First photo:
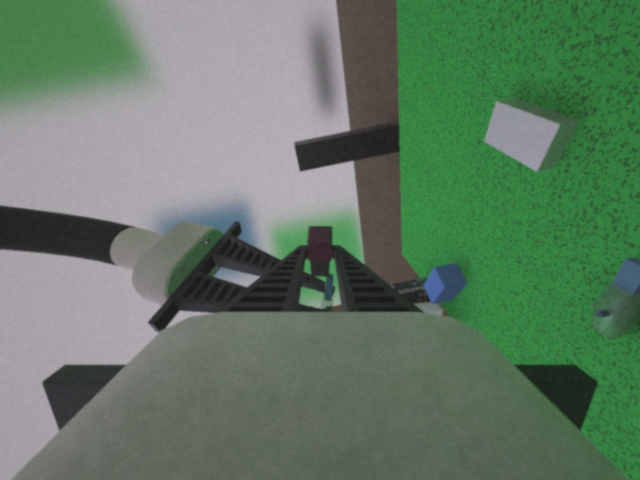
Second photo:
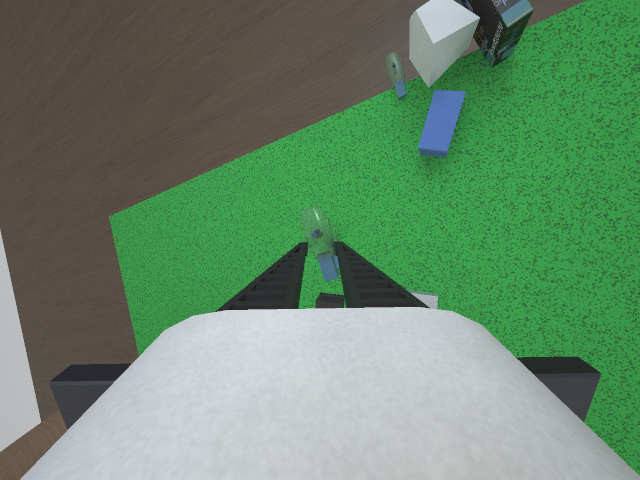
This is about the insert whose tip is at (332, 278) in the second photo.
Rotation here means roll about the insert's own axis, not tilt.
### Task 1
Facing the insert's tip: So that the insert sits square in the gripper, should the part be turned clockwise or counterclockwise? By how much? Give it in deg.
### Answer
Clockwise, 13°
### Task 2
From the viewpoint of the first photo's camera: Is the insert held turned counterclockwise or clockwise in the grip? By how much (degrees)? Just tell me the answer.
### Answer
Counterclockwise, 13°
